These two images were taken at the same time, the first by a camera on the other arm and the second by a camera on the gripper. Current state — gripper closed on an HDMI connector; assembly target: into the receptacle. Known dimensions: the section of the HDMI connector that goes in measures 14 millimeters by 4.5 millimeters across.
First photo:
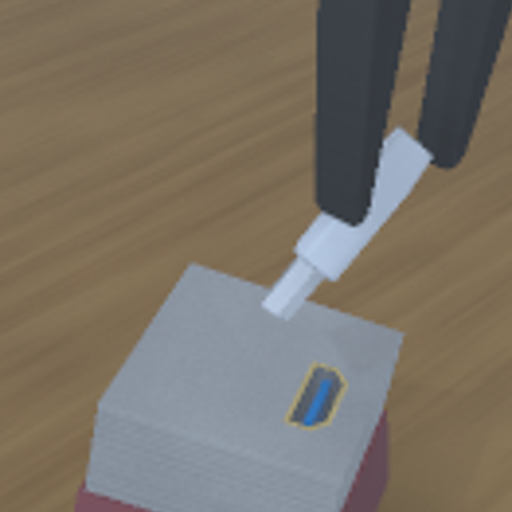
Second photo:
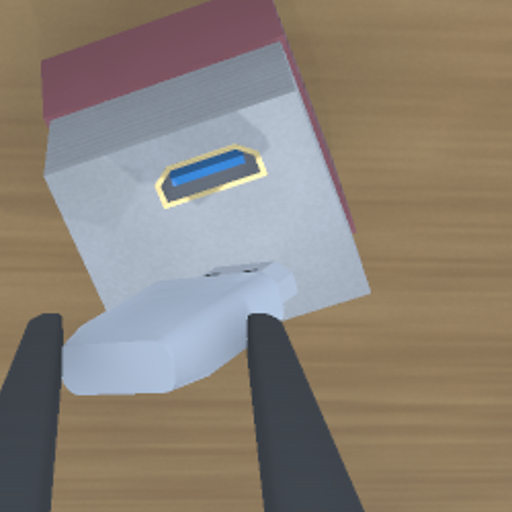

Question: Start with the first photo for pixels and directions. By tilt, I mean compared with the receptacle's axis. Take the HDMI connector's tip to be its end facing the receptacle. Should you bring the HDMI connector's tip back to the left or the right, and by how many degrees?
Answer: The right, 26°
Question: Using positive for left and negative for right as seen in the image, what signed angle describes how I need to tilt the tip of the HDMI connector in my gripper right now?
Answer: -26°
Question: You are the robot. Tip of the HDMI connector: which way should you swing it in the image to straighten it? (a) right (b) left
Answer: a
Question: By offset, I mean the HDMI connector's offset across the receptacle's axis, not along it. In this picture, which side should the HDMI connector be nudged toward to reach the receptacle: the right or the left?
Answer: It should be nudged toward the right.
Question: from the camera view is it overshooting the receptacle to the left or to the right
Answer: to the left
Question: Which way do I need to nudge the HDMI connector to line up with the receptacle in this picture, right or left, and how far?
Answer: Right, 9 mm
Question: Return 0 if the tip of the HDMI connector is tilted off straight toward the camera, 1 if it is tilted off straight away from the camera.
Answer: 0
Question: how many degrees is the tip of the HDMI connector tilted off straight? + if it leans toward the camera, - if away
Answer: +28°
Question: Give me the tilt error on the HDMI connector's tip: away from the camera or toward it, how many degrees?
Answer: Toward the camera, 28°
